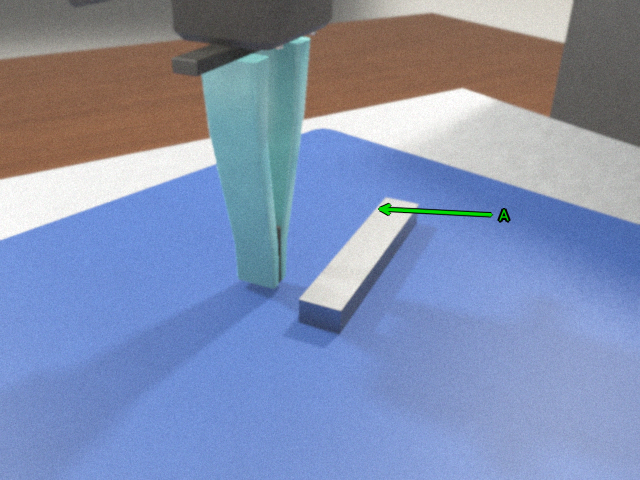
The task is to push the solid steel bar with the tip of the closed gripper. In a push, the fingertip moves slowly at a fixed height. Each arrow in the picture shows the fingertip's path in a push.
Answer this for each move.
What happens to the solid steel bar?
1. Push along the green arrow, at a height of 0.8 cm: It slides, and turns counterclockwise by about 20° (seen from above).
